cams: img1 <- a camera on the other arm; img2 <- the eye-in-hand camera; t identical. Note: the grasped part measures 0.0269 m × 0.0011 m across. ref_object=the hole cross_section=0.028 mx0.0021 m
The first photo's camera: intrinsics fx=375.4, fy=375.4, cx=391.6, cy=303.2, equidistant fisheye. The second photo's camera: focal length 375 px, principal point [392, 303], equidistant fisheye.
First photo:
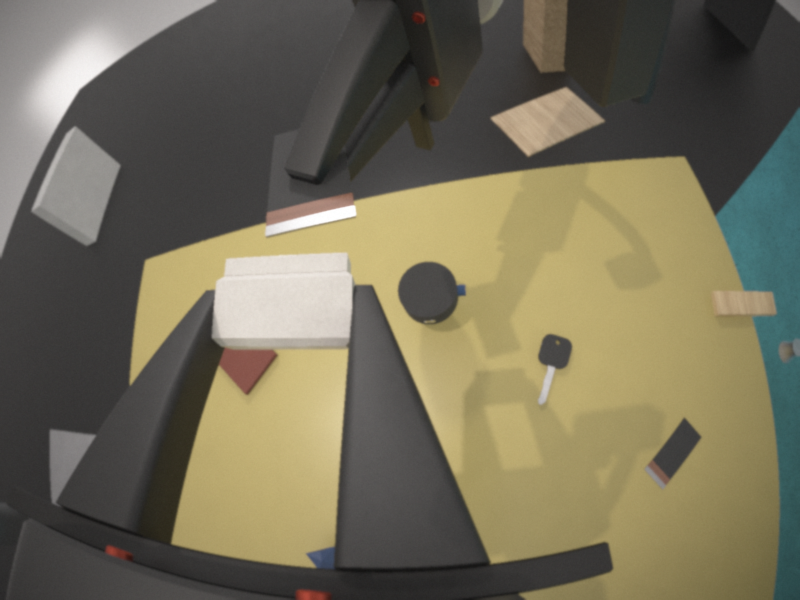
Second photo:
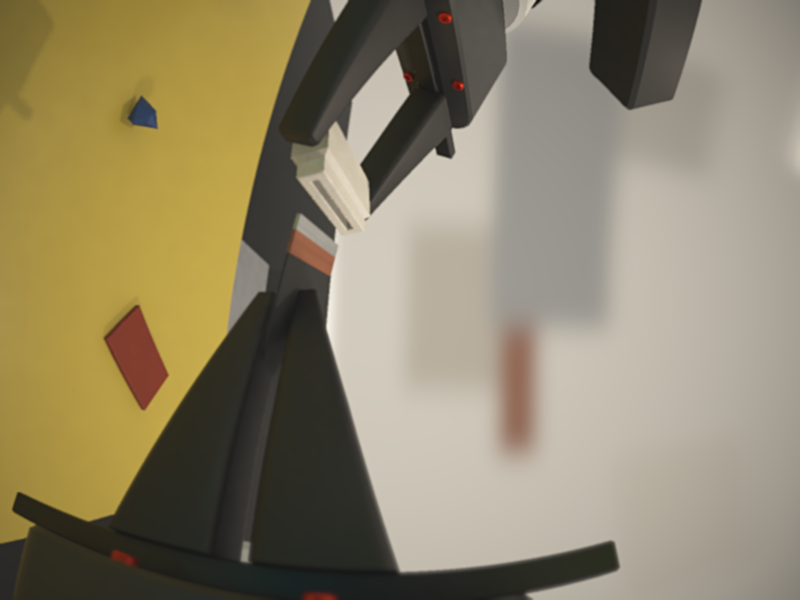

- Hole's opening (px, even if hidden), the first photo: [288, 260]
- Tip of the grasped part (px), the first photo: [310, 226]
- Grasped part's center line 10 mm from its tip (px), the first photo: [309, 203]
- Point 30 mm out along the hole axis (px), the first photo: [296, 167]
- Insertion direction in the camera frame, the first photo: [0.02, 0.97, -0.23]
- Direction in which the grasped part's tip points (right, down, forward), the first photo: [0.17, 0.83, -0.53]
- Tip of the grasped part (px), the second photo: [320, 231]
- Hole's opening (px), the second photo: [334, 207]
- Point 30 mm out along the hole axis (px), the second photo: [333, 301]
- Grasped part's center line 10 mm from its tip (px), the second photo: [311, 265]
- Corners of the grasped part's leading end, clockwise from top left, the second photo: [297, 213], [300, 214], [338, 245], [335, 244]
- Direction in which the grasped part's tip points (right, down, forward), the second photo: [0.22, -0.97, 0.10]
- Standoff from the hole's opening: 10.6 mm
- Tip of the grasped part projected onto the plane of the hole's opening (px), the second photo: [321, 199]
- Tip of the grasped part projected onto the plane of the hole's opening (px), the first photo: [308, 261]
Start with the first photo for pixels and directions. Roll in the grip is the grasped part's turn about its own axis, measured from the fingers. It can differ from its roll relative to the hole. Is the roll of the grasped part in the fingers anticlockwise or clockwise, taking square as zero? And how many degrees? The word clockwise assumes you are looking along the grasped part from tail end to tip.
11° anticlockwise
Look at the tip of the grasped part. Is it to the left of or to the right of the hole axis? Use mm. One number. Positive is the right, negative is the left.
5.6
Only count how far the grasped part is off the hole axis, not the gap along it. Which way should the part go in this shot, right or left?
It should go left.
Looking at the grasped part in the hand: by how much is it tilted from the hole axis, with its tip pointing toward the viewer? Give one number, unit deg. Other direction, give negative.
21
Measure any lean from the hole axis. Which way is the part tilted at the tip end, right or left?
Right
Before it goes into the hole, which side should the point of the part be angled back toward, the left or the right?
It should be angled back toward the left.
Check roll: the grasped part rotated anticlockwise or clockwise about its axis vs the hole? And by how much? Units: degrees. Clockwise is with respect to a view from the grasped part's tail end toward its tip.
3° clockwise
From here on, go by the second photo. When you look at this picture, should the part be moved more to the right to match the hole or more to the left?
right
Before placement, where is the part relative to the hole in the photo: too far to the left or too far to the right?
It's too far to the left.
